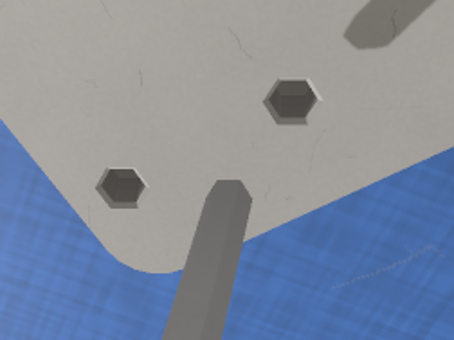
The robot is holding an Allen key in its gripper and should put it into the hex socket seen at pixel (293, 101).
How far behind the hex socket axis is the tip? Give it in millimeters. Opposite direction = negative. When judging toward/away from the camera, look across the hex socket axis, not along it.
8.4

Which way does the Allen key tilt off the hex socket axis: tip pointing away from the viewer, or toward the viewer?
Away

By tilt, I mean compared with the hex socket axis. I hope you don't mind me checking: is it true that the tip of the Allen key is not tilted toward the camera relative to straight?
Yes

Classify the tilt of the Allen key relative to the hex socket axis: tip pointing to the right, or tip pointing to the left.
Right

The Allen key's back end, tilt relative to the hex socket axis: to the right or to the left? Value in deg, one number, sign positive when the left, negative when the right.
4

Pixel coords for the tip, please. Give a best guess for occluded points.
[229, 196]

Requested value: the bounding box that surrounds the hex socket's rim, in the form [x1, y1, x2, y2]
[269, 82, 316, 120]

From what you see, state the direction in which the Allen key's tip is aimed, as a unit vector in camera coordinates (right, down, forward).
[0.19, -0.47, 0.86]

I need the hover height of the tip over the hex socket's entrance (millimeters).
13.8 mm

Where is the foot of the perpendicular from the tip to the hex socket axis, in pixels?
[293, 149]

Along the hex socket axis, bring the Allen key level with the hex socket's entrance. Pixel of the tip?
[234, 148]
